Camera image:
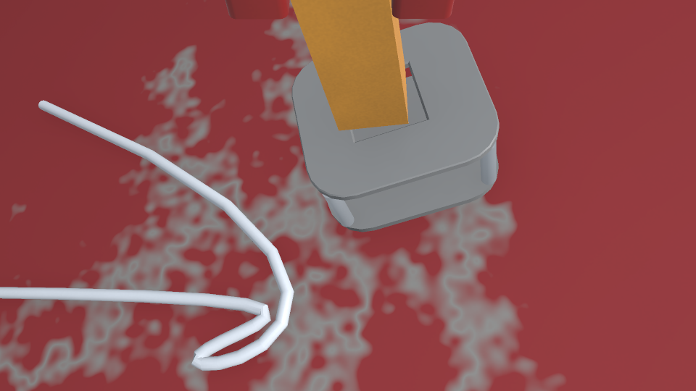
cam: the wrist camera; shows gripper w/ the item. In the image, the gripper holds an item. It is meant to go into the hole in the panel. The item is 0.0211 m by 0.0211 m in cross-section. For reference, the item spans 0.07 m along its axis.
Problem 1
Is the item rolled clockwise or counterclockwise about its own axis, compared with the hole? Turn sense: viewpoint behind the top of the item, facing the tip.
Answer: clockwise
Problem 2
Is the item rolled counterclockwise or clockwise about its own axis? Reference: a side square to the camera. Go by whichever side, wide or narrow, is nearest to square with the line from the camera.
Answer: clockwise
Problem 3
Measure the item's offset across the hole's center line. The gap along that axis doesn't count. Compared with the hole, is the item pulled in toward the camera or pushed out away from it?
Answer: Pulled in
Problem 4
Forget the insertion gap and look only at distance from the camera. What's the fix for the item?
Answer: Move it away from the camera.
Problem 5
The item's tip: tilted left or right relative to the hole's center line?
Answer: left
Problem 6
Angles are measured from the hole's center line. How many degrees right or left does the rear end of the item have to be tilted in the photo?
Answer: 3° left.
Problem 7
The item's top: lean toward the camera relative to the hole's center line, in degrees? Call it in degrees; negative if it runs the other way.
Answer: +1
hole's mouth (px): [382, 100]
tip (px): [372, 98]
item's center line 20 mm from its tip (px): [362, 55]
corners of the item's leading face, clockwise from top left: [339, 75], [405, 67], [408, 123], [338, 130]
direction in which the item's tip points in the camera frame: [0.18, 0.43, 0.89]
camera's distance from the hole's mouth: 18.0 cm
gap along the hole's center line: 8.2 mm
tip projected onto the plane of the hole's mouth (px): [377, 113]
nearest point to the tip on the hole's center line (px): [377, 85]
